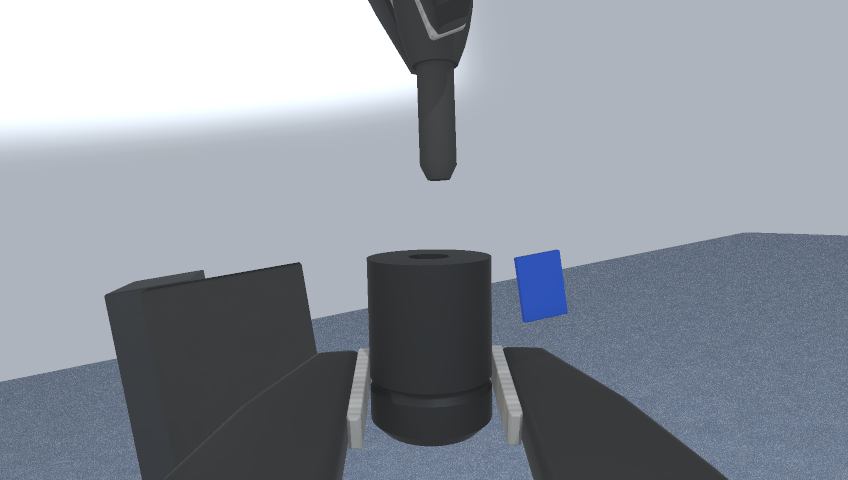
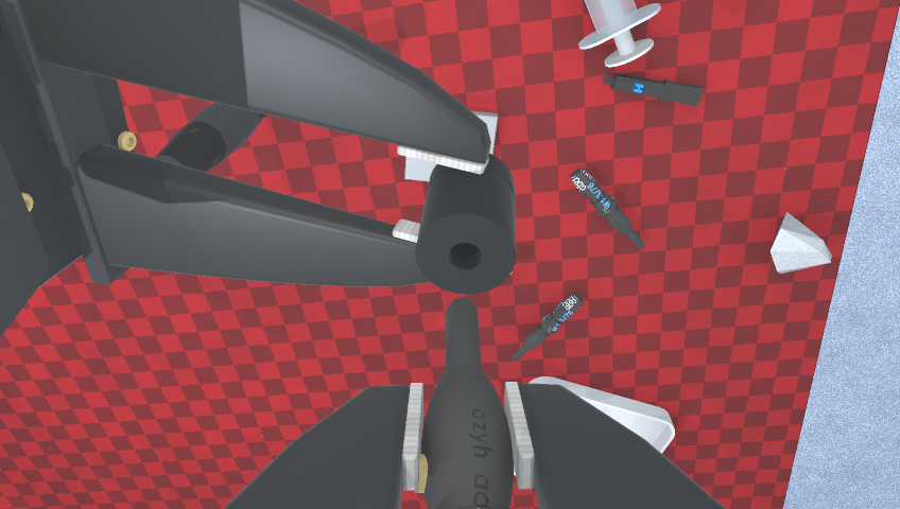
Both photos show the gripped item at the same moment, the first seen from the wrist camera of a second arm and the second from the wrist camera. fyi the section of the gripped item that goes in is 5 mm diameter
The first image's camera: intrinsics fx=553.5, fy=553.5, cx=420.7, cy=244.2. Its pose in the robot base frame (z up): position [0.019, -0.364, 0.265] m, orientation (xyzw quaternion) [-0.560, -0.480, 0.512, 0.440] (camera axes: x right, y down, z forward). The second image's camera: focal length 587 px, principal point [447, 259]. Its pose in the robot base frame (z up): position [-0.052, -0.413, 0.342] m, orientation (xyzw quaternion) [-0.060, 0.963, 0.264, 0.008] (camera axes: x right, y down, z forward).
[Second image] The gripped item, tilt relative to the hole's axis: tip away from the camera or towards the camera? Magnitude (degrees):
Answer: away, 1 deg
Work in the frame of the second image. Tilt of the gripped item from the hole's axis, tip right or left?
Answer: left
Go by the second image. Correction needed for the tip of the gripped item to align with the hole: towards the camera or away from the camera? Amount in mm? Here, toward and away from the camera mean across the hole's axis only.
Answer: towards, 2 mm
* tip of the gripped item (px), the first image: [438, 179]
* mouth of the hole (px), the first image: [428, 256]
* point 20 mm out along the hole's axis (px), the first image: [426, 108]
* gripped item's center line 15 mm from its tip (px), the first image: [435, 68]
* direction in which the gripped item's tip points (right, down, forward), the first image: [0.03, 1.00, 0.02]
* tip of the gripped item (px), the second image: [461, 304]
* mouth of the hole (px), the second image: [465, 256]
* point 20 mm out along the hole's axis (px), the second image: [457, 341]
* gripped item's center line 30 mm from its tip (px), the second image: [467, 476]
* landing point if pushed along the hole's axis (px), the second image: [464, 263]
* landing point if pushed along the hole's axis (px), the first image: [439, 256]
